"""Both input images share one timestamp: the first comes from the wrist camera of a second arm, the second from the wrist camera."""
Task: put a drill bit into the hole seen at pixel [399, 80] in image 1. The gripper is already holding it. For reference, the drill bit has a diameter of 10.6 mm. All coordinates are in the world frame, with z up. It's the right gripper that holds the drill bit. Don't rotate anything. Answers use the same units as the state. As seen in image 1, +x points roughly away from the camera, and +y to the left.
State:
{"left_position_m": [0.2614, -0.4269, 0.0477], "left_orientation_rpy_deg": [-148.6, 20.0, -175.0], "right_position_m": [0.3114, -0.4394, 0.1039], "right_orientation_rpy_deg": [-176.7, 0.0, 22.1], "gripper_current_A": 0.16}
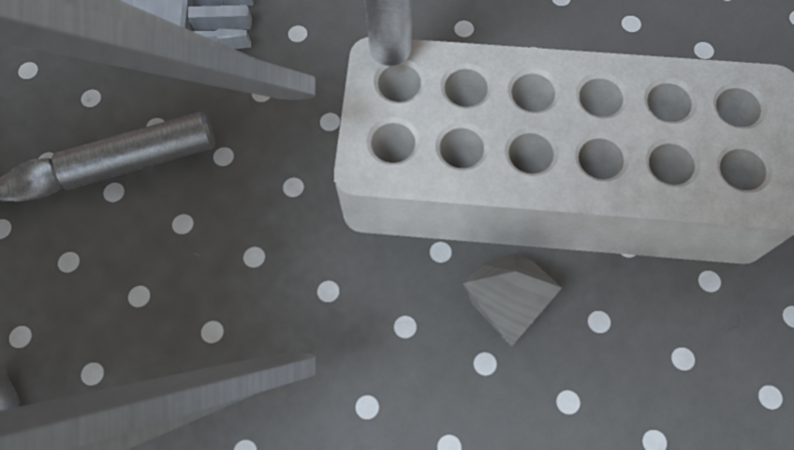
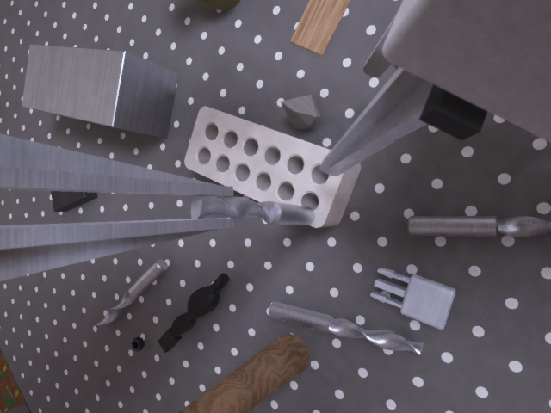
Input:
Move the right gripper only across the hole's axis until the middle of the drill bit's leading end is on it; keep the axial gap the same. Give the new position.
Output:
[0.3039, -0.4423, 0.1039]
